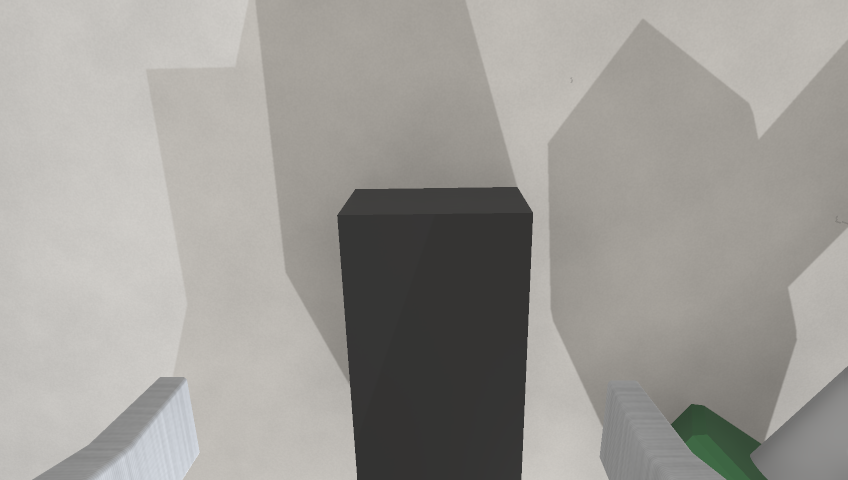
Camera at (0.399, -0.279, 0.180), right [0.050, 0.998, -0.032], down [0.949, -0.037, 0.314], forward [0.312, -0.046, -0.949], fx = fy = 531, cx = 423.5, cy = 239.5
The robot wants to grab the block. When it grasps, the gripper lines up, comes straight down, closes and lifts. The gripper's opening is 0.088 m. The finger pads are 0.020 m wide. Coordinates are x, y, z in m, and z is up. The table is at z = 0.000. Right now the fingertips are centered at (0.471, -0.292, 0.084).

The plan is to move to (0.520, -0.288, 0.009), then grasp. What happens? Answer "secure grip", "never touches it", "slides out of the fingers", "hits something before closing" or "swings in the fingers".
secure grip

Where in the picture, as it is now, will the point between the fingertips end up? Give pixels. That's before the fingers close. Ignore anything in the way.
(432, 401)

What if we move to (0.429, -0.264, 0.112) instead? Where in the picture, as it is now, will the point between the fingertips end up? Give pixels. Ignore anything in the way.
(565, 285)
